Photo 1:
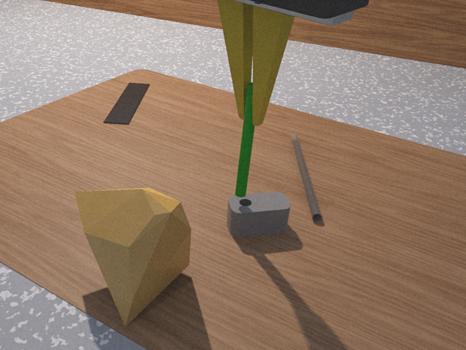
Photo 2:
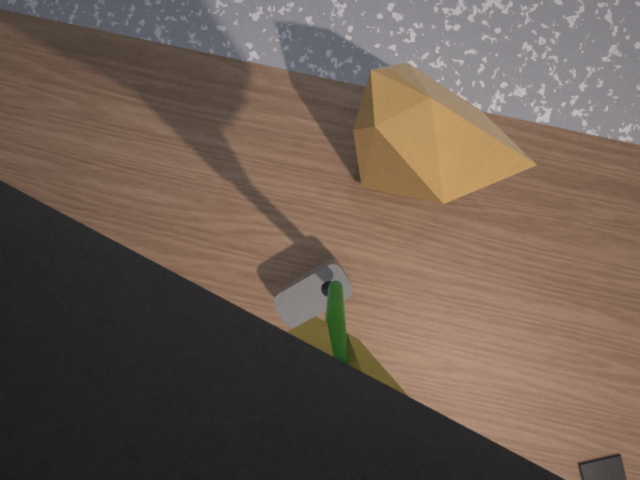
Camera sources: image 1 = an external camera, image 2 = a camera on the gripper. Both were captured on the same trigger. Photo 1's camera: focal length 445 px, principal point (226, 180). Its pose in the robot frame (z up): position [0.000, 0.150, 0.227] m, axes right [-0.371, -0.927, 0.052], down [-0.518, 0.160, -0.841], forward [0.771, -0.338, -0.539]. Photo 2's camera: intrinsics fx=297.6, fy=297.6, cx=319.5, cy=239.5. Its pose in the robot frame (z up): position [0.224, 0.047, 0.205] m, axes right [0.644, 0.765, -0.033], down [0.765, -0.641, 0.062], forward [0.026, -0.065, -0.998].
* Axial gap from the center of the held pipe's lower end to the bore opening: 0.0085 m
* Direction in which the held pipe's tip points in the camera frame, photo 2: [0.06, -0.11, 0.99]
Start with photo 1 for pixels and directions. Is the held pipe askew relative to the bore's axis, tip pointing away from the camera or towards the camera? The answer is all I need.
Towards
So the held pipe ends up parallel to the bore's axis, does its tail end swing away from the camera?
No
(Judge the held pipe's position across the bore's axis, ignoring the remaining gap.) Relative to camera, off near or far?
Near
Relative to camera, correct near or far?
Far
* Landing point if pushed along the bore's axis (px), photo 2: (335, 284)
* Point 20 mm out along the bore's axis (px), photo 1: (247, 181)
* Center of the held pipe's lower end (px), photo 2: (335, 287)
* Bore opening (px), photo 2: (328, 288)
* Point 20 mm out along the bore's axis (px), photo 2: (328, 297)
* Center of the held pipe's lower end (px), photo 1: (240, 194)
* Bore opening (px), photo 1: (245, 202)
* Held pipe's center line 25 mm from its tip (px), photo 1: (243, 166)
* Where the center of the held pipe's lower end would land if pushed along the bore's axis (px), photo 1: (239, 203)
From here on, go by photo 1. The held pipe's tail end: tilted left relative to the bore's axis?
No
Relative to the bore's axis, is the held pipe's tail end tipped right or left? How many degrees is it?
1.9° right
